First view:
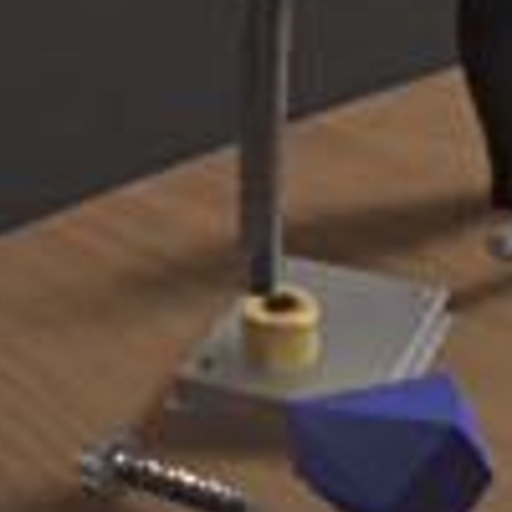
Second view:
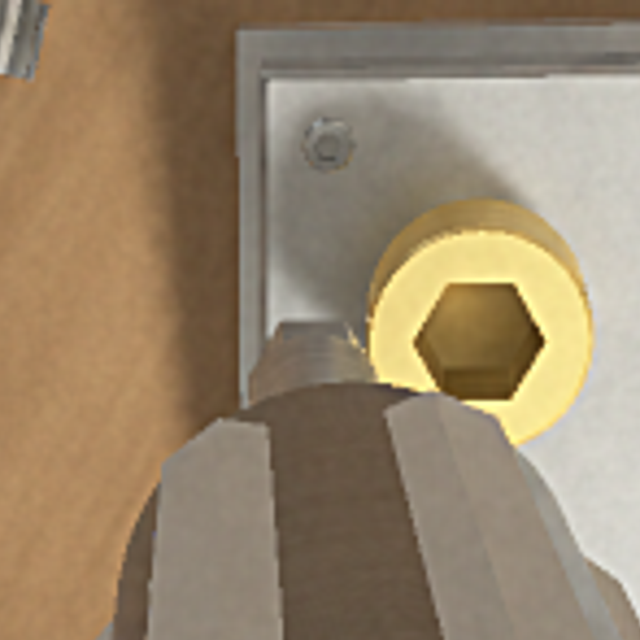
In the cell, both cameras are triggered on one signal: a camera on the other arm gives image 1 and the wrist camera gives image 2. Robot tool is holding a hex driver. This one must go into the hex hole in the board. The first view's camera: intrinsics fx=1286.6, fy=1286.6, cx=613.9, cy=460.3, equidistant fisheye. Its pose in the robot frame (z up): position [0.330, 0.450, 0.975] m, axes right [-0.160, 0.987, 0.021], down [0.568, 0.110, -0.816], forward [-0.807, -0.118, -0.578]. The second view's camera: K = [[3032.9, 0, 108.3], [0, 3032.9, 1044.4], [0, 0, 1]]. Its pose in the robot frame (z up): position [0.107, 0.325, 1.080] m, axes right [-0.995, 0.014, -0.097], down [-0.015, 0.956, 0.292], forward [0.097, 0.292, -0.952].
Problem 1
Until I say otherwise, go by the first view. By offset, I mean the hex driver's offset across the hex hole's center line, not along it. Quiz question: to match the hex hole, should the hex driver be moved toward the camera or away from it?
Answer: Away from it
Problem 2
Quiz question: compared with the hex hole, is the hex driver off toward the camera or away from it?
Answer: Toward it
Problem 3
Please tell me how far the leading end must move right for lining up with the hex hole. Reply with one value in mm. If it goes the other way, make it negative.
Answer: +4.4
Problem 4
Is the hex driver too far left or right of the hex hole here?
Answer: left
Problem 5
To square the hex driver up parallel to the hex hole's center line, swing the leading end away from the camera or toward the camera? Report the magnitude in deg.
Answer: 4.1° away
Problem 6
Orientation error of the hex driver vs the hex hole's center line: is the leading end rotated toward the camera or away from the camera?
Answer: Toward
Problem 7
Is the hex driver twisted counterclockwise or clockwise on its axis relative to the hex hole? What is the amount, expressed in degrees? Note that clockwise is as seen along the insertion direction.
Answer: 0.6° clockwise
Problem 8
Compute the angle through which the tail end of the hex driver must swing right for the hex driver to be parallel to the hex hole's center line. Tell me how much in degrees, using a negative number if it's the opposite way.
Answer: +0.8
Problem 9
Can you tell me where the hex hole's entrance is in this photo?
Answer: [279, 303]
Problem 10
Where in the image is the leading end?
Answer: [259, 289]
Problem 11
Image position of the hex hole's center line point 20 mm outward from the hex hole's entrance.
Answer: [282, 222]
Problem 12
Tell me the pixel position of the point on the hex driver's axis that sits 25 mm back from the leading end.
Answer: [260, 177]
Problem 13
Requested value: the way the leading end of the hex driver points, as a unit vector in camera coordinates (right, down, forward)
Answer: [-0.13, 0.83, 0.54]
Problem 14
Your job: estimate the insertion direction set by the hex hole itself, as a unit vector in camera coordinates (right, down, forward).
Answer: [-0.16, 0.79, 0.59]
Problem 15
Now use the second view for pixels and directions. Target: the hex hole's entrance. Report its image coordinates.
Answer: [479, 342]
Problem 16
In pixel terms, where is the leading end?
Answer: [311, 374]
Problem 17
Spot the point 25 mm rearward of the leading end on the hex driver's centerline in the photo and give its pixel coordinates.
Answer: [322, 445]
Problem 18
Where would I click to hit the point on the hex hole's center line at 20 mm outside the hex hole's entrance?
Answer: [483, 404]
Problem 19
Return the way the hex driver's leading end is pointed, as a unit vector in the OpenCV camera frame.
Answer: [0.03, -0.39, 0.92]
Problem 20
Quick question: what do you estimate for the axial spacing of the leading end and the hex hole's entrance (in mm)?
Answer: 10.0
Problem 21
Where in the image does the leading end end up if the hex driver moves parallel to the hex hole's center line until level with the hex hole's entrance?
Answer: [316, 345]
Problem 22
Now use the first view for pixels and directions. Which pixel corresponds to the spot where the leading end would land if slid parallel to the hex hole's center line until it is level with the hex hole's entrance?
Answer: [258, 330]
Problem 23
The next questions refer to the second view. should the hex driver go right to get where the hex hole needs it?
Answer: yes
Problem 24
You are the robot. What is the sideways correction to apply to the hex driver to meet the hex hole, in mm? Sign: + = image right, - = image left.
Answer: +12.3 mm
